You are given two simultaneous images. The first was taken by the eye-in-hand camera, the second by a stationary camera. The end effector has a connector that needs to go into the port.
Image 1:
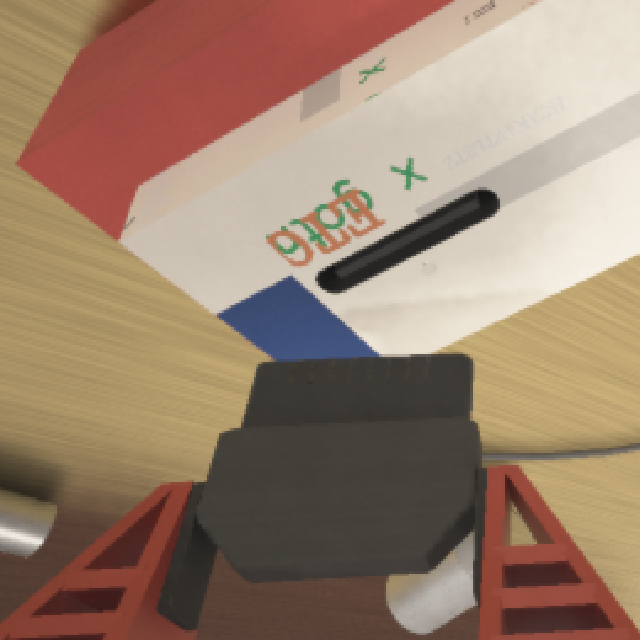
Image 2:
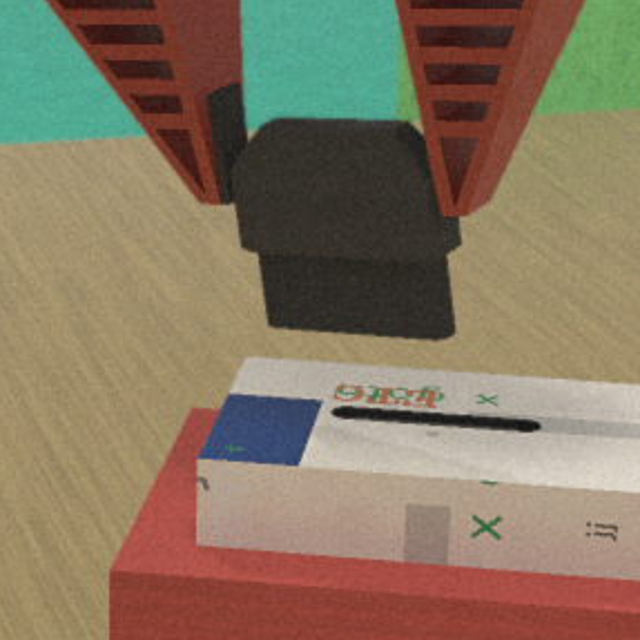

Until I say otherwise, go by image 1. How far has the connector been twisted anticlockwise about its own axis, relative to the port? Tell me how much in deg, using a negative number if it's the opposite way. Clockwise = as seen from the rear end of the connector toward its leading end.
-24
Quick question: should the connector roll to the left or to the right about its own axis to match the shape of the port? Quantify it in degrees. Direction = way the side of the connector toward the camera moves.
24° left
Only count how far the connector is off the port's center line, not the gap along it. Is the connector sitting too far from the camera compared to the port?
Yes
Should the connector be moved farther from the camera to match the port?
No
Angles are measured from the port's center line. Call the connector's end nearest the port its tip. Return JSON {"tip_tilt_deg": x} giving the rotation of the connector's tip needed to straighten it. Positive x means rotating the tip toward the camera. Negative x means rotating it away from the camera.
{"tip_tilt_deg": -5}
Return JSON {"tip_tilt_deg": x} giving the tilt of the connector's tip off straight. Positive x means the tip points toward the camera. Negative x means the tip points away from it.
{"tip_tilt_deg": 5}
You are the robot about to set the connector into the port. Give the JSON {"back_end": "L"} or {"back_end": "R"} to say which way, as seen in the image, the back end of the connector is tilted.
{"back_end": "L"}
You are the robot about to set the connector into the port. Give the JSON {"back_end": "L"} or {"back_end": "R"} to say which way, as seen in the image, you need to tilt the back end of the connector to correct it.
{"back_end": "R"}
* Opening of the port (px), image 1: (406, 243)
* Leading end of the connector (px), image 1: (366, 366)
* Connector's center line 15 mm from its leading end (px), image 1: (351, 462)
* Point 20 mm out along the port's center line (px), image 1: (412, 345)
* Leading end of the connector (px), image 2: (360, 329)
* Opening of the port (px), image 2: (435, 419)
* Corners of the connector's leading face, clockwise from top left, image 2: (263, 328), (281, 317), (460, 330), (444, 342)
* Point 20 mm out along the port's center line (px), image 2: (442, 282)
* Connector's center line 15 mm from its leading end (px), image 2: (346, 223)
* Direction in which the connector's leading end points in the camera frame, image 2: [0.12, 0.94, 0.33]
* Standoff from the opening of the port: 14.1 mm
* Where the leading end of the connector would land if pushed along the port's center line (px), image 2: (357, 426)
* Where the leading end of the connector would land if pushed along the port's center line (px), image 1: (366, 296)
